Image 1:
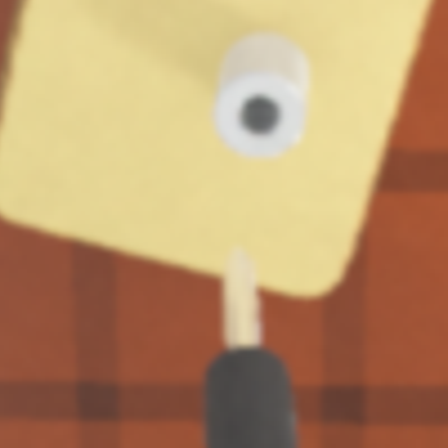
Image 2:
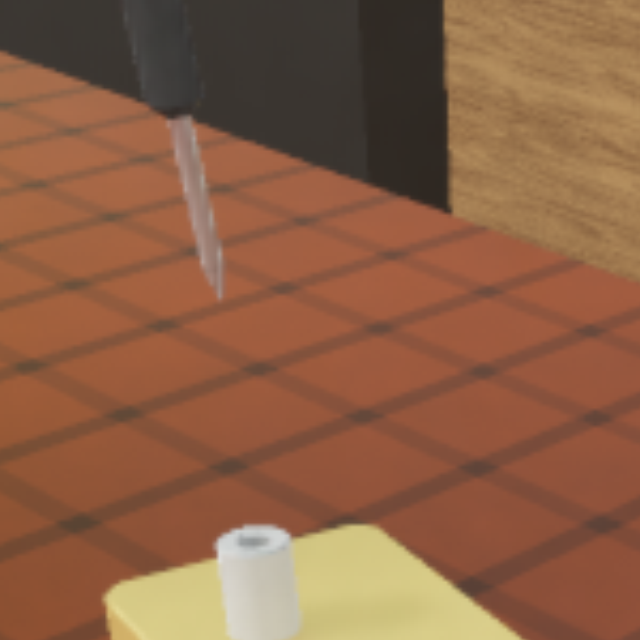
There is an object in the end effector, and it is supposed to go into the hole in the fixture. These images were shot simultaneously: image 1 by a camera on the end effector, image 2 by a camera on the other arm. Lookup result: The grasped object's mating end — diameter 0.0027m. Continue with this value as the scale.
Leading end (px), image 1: (237, 247)
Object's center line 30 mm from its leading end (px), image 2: (165, 58)
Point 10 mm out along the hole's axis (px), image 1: (254, 149)
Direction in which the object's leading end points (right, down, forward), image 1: [0.00, -0.42, 0.91]
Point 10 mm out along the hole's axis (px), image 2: (244, 471)
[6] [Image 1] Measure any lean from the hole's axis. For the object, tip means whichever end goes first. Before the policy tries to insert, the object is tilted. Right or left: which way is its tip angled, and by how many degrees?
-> Left, 5.4 degrees
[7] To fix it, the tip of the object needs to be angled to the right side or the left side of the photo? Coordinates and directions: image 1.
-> It needs to be angled to the right side.
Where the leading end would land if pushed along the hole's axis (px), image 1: (256, 121)
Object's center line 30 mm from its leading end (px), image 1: (249, 414)
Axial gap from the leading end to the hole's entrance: 33.3 mm
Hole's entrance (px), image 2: (253, 540)
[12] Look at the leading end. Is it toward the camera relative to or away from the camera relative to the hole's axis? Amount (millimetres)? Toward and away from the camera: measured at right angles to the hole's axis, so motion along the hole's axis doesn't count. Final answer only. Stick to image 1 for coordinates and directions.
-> Away, 0.6 mm
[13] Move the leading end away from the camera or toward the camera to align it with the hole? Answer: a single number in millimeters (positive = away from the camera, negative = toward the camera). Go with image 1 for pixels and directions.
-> -0.6
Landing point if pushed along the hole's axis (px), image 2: (252, 538)
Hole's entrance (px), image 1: (259, 116)
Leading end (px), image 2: (221, 299)
